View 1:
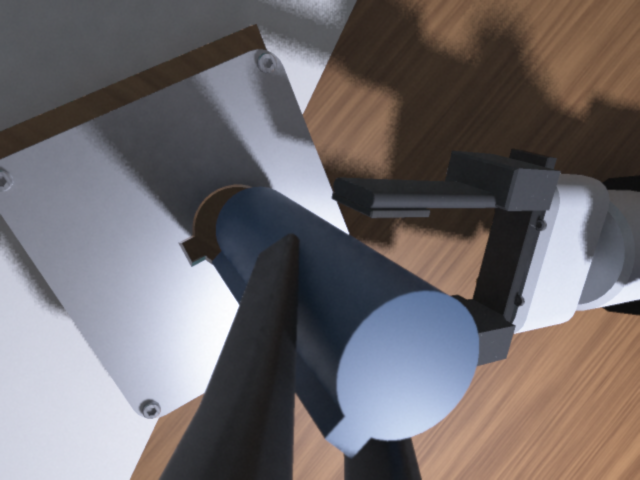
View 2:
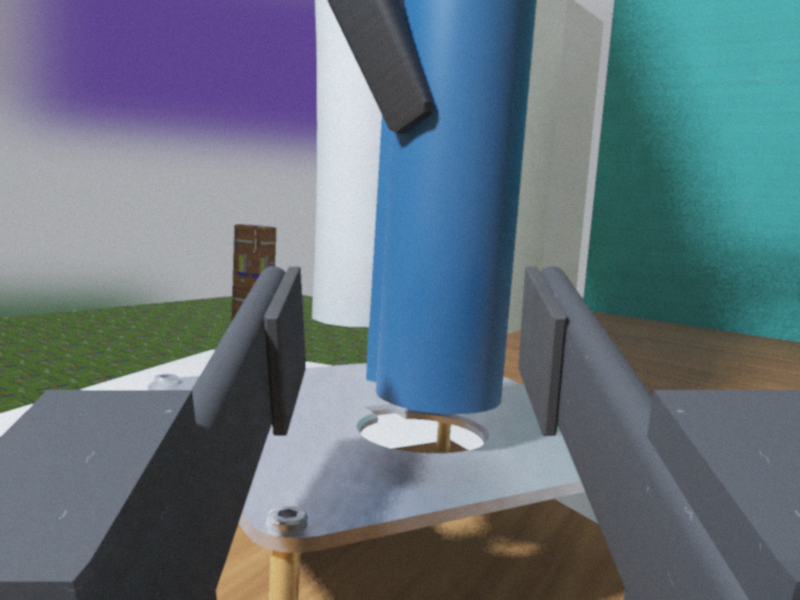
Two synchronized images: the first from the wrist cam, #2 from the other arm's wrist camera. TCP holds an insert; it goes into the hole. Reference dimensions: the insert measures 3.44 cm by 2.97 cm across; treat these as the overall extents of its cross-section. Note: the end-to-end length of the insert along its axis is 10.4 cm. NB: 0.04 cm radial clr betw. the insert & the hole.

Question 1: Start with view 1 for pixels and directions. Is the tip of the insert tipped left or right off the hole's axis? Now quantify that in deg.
0°
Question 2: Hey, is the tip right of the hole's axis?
yes
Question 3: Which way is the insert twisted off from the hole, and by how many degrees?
Counterclockwise, 20°
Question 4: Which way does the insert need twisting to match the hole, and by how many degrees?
Clockwise, 20°
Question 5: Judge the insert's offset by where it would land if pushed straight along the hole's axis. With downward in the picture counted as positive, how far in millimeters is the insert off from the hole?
-2 mm
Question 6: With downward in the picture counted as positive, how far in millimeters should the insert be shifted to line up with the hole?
+2 mm
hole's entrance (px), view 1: x=237, y=228
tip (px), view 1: x=257, y=228
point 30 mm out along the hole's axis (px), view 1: x=259, y=251
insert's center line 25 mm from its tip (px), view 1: x=279, y=247
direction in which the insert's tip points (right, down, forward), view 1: [-0.37, -0.26, 0.89]
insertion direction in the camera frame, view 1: [-0.37, -0.26, 0.89]
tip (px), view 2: x=438, y=394
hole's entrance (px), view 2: x=422, y=429
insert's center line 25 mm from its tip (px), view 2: x=446, y=290
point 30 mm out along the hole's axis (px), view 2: x=431, y=308
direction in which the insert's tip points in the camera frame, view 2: [-0.06, 0.99, 0.14]
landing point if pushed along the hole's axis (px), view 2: x=435, y=436
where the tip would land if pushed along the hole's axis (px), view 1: x=250, y=221
